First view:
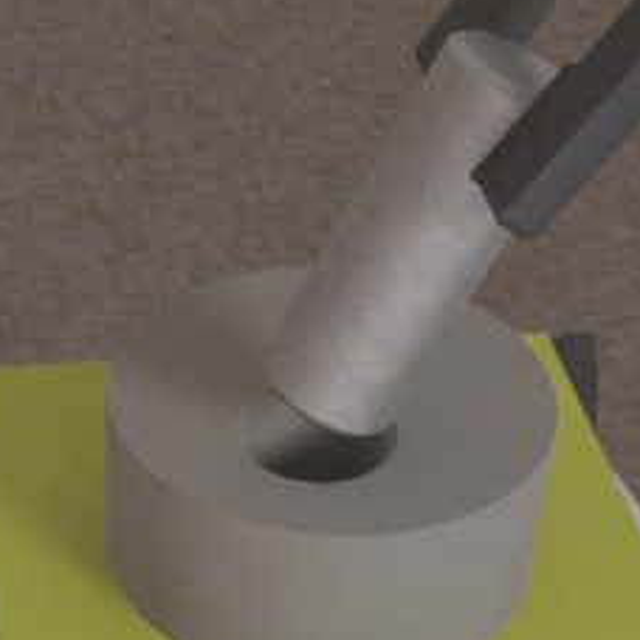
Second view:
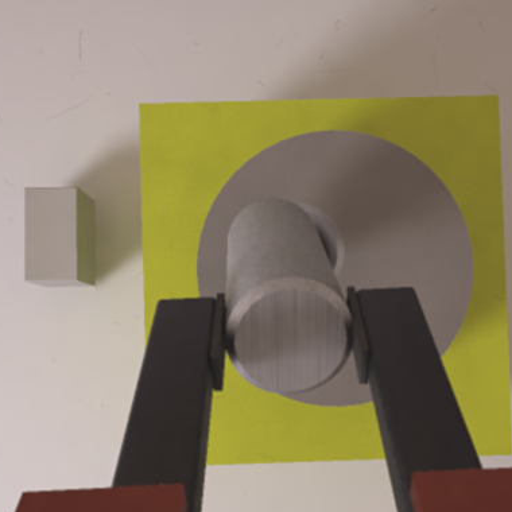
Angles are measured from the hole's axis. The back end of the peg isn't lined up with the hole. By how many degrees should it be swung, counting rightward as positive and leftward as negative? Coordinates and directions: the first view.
-24.0°

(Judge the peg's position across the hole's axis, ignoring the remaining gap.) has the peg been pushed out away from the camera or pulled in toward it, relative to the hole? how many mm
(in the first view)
pulled in toward the camera, 8 mm

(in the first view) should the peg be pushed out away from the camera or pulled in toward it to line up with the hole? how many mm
pushed out away from the camera, 8 mm

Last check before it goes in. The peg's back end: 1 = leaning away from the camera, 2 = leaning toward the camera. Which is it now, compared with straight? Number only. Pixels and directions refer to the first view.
1
